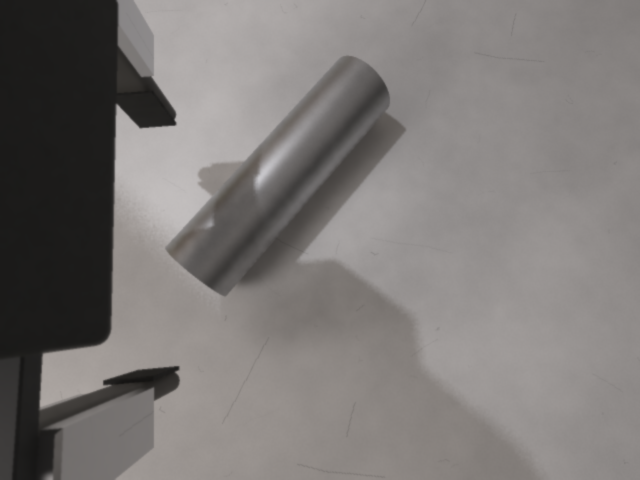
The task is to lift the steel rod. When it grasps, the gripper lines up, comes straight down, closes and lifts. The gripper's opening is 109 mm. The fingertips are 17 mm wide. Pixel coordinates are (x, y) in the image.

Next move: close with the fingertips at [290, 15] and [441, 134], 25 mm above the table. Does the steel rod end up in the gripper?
No.
